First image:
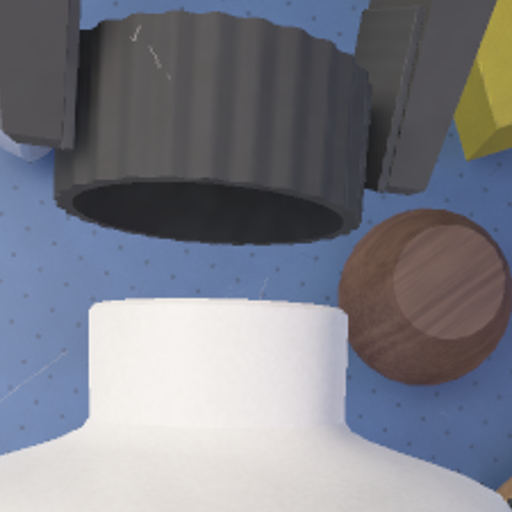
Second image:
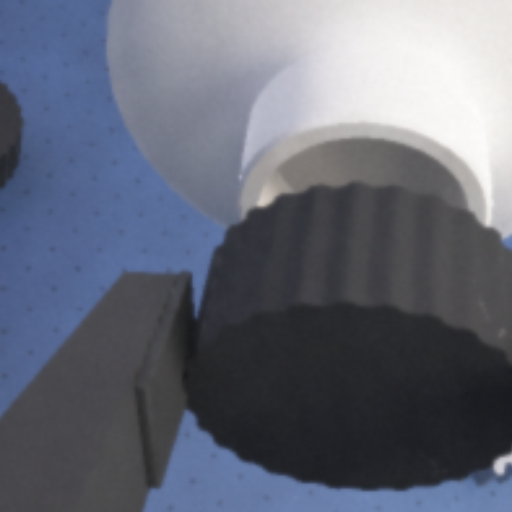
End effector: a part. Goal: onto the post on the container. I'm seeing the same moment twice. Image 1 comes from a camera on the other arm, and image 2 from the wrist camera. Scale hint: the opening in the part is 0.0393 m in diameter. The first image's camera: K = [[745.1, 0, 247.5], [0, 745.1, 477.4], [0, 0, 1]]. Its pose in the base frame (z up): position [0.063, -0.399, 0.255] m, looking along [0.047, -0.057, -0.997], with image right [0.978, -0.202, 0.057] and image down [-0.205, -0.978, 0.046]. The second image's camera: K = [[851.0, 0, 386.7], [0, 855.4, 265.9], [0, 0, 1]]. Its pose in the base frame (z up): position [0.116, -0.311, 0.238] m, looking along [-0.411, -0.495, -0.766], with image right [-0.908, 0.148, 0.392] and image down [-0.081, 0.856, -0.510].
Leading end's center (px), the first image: (209, 217)
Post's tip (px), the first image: (219, 309)
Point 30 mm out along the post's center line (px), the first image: (222, 91)
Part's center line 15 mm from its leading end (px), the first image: (214, 109)
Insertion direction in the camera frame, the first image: [-0.02, 0.99, 0.15]
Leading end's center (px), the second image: (367, 297)
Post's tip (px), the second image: (364, 217)
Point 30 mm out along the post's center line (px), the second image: (357, 393)
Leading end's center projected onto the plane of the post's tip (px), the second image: (370, 227)
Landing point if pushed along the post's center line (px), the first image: (208, 310)
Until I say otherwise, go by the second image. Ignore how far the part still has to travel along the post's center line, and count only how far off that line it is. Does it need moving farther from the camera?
No.
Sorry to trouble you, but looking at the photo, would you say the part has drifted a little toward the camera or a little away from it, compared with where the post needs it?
away
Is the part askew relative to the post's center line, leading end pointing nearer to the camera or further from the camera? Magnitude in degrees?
0°
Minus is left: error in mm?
0.9 mm
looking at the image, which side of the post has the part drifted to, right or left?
right
